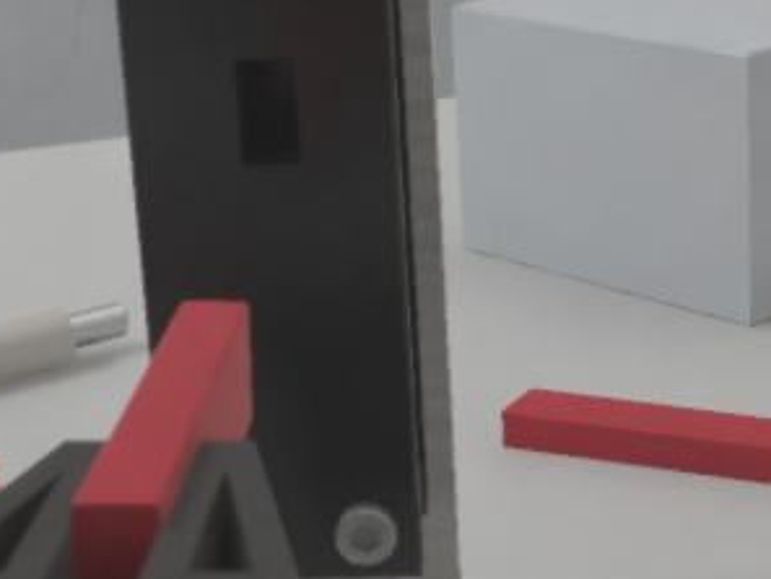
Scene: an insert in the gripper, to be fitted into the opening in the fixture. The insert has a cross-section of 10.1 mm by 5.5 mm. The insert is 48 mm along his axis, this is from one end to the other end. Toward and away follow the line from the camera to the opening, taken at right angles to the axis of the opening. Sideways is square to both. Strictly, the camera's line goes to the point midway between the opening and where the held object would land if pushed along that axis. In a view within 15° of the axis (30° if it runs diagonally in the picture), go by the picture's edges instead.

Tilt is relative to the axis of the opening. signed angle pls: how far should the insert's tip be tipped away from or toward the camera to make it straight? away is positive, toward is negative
-2.9°
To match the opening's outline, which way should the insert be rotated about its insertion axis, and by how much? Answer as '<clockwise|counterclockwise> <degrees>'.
counterclockwise 2.3
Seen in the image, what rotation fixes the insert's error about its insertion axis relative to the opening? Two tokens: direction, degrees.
anticlockwise 2.3
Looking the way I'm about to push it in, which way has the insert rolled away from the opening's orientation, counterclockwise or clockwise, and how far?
Clockwise, 2.3°.
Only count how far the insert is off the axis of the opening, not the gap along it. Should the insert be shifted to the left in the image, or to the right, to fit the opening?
It should be shifted to the left.
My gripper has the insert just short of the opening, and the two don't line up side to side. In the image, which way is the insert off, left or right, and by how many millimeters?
Right, 4 mm
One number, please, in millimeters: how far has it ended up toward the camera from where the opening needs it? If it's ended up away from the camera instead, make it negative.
-9 mm
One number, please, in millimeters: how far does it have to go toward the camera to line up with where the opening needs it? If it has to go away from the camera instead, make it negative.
+9 mm
